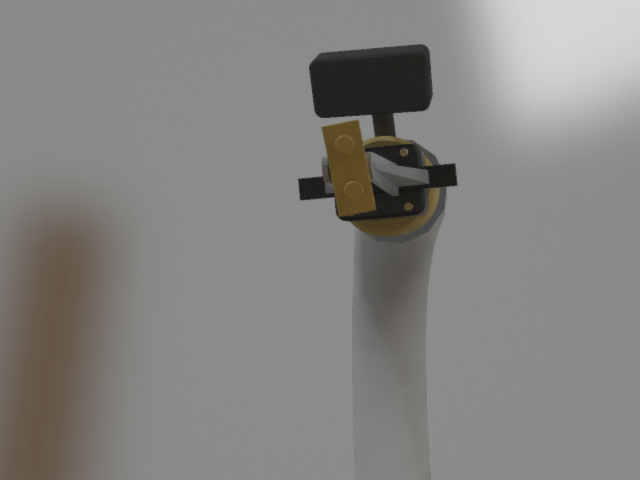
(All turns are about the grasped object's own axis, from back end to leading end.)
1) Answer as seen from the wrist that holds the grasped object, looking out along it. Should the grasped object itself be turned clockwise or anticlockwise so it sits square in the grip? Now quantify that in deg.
6° anticlockwise
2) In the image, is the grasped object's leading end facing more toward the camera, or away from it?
toward
